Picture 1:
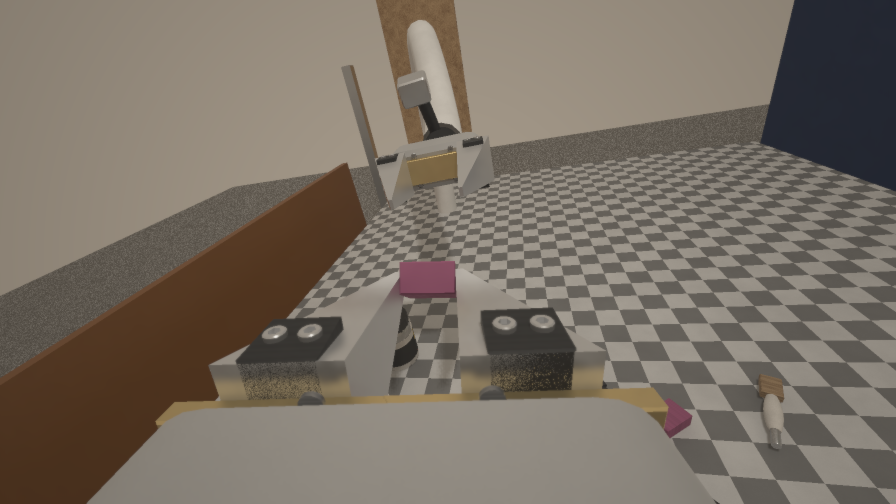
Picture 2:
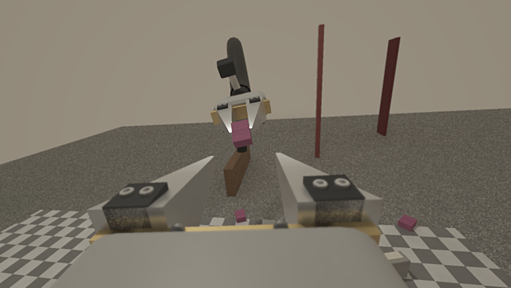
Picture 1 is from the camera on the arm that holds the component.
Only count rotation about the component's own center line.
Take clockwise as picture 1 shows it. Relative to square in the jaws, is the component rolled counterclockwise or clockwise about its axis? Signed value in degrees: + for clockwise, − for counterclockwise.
2
